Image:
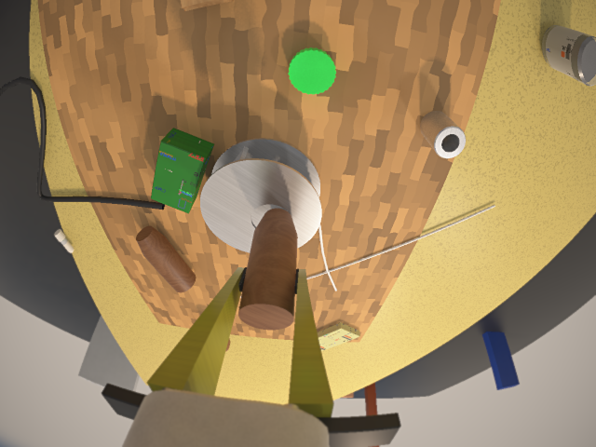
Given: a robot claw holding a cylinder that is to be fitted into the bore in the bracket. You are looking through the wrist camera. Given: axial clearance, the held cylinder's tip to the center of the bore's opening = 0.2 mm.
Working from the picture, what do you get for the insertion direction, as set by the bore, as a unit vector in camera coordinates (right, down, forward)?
[0.03, -0.68, 0.73]

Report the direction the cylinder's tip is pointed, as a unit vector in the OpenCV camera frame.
[0.03, -0.68, 0.73]

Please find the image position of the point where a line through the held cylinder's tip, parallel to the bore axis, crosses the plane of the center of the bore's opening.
(277, 219)

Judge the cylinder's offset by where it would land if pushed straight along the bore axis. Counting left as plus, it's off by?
-4.4 mm

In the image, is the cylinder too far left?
No

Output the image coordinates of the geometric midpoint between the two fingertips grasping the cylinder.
(271, 271)

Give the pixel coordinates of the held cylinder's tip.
(277, 219)

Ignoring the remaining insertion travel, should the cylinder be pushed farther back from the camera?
Yes.

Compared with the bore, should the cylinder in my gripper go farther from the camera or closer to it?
It should go farther from the camera.

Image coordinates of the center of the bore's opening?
(271, 220)

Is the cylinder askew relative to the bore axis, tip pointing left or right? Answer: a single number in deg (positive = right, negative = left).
0.0

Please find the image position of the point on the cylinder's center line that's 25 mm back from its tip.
(274, 245)
